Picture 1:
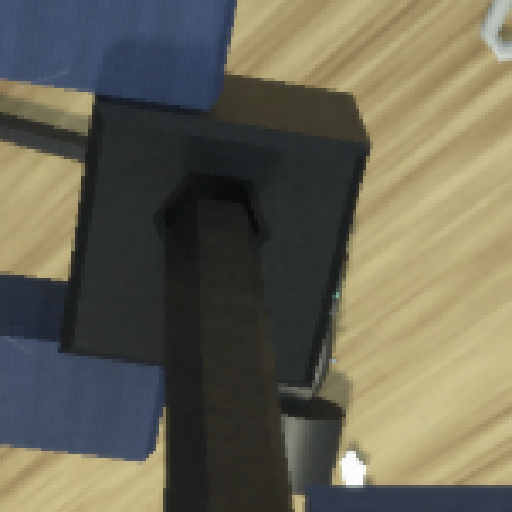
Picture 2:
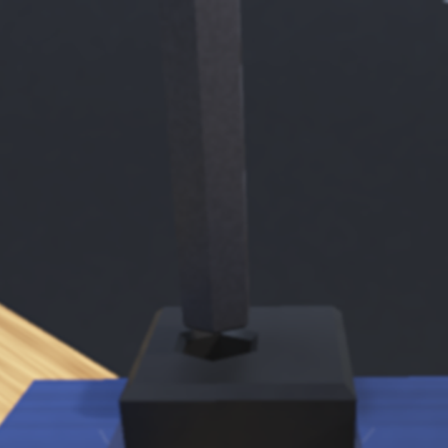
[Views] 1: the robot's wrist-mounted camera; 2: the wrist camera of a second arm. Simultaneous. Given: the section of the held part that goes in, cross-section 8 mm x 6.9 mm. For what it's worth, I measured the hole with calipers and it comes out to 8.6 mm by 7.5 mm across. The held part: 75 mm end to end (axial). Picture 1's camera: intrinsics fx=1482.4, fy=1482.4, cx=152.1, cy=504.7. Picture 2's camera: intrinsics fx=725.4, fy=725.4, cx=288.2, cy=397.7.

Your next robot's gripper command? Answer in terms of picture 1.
It's lined up and straight, so guide it straight in.

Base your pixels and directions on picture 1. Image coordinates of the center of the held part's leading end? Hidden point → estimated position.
(212, 237)

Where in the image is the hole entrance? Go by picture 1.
(211, 225)

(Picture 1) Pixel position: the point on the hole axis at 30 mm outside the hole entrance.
(222, 386)

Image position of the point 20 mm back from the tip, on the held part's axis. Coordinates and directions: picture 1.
(218, 340)

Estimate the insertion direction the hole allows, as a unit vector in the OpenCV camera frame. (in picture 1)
[0.01, -0.53, 0.85]

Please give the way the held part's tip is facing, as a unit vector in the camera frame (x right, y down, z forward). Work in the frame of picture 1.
[0.01, -0.53, 0.85]

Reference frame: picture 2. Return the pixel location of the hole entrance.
(217, 341)

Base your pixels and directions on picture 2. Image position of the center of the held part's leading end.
(217, 322)

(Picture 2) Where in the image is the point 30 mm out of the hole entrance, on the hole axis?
(200, 41)

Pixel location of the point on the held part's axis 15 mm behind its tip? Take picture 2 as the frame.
(209, 182)

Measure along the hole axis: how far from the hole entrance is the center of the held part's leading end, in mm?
2.4 mm

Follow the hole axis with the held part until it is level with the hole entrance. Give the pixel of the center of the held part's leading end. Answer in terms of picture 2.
(218, 341)

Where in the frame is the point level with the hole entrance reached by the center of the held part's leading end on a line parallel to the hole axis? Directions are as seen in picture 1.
(211, 227)
